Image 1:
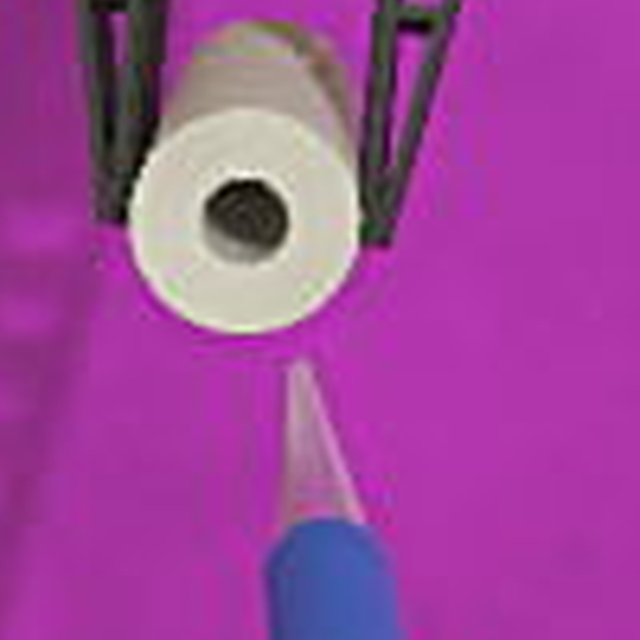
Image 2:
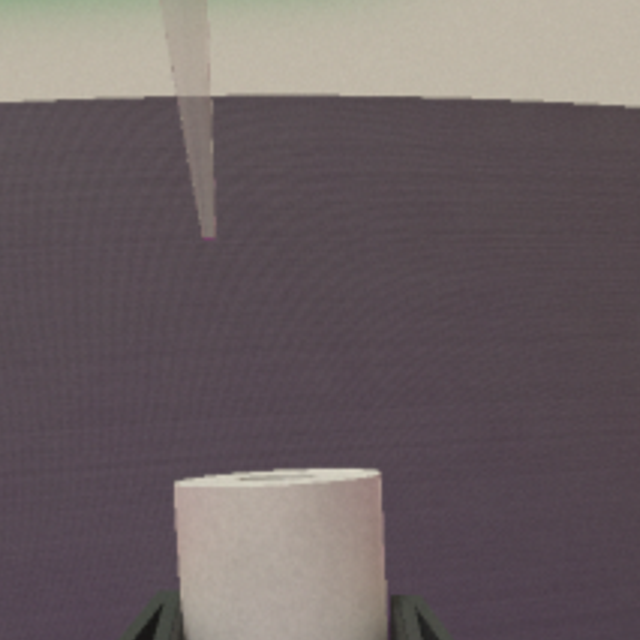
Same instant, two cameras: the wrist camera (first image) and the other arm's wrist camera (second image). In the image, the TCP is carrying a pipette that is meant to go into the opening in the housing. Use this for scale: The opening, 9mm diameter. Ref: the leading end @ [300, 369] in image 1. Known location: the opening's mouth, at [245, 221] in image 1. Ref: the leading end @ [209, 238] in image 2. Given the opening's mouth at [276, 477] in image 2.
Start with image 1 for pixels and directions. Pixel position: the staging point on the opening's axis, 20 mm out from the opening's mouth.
[238, 262]
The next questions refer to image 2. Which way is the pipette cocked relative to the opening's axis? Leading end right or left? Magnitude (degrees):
Right, 3°
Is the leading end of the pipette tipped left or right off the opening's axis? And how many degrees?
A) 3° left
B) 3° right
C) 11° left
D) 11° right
B
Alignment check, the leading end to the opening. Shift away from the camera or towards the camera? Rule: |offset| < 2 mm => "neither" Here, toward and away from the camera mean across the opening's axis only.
Towards
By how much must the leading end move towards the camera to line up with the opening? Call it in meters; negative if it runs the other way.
0.0081
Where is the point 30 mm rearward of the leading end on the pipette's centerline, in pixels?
[183, 2]
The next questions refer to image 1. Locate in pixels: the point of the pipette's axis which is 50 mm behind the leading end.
[329, 590]
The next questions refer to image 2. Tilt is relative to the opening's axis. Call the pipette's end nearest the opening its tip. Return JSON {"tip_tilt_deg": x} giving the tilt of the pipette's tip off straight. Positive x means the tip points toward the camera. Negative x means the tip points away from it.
{"tip_tilt_deg": 5}
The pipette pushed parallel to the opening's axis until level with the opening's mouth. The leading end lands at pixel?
[222, 475]
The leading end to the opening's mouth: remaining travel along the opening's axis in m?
0.0278 m
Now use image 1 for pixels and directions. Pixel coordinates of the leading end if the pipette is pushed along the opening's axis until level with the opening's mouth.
[303, 302]
